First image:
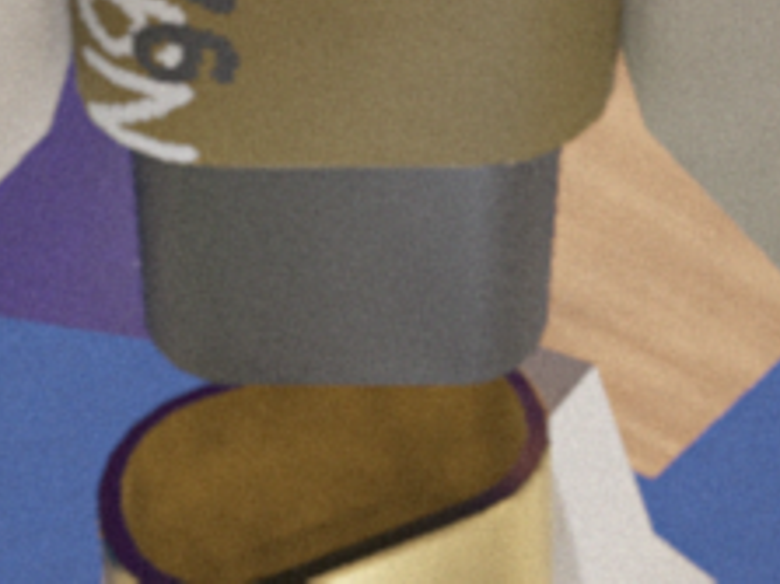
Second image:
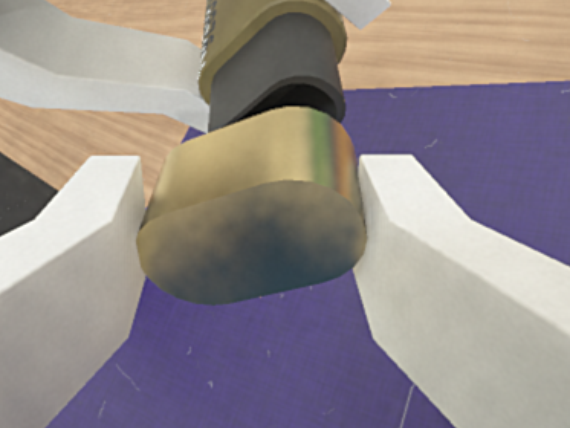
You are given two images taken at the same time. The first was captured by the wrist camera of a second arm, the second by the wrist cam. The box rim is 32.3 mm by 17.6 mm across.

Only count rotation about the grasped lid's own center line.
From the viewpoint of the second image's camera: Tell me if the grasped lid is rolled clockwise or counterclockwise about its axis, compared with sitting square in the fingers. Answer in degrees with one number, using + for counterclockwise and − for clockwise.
25

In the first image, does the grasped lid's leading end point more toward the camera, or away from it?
Toward

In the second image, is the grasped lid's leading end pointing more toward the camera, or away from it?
Away
